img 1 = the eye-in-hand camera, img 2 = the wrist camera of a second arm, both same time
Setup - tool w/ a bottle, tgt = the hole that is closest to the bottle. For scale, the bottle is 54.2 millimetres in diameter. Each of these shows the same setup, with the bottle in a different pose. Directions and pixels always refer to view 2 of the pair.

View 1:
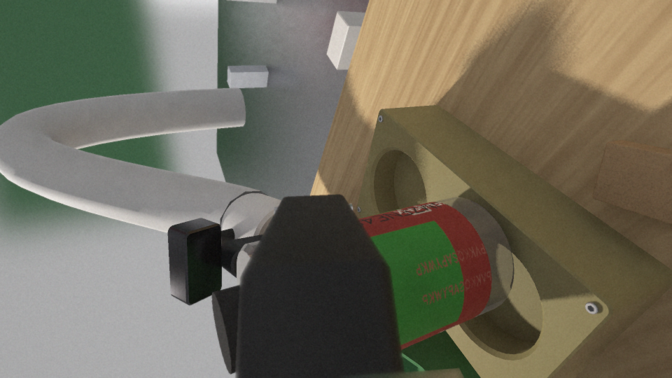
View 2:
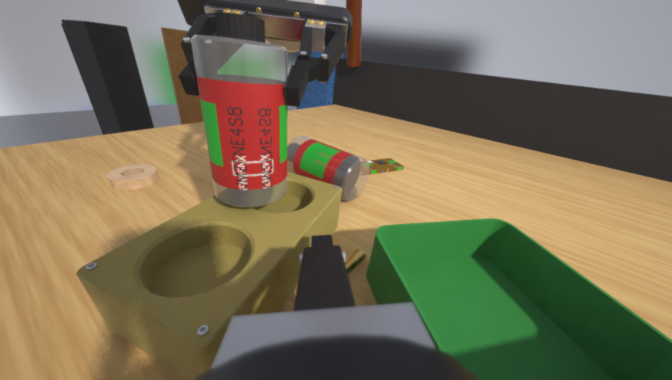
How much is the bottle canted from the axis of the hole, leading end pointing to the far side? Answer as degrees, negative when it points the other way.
-1
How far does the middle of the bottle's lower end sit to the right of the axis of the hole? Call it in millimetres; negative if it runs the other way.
-21.6
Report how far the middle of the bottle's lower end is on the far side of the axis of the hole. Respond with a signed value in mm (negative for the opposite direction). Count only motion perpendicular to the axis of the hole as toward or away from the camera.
-3.2
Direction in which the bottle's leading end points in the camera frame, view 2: [-0.10, 0.88, 0.46]
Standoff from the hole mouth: 5.1 mm

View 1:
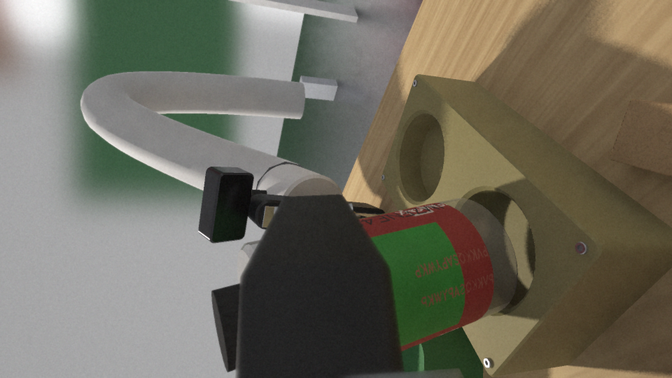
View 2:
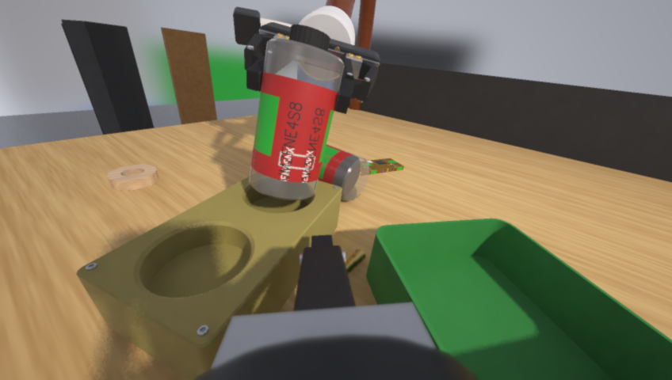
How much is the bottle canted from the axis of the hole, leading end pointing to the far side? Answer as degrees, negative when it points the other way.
-8
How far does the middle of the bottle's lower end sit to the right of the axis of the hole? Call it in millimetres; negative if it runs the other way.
2.6
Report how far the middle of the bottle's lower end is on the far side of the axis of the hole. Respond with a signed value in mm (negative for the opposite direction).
-1.4
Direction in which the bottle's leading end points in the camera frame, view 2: [-0.24, 0.92, 0.32]
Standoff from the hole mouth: 6.2 mm

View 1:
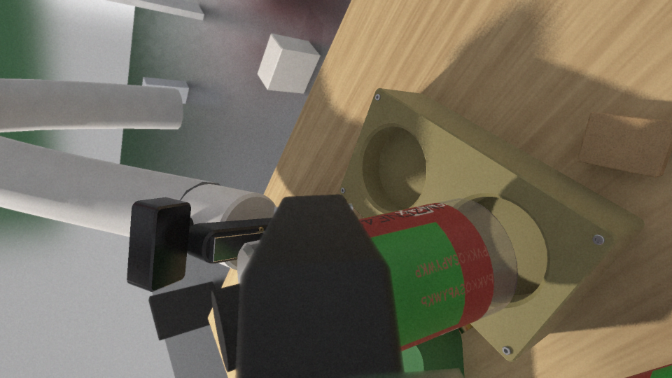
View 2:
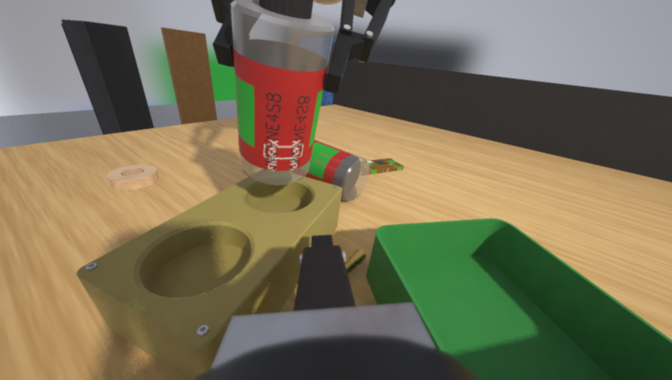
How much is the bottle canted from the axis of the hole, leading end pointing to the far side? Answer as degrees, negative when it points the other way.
14
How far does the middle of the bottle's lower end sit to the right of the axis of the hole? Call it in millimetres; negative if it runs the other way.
-3.0
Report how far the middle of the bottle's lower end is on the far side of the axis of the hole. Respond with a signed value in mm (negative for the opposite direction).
4.5
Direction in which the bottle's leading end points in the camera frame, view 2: [-0.22, 0.72, 0.65]
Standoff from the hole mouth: 24.3 mm
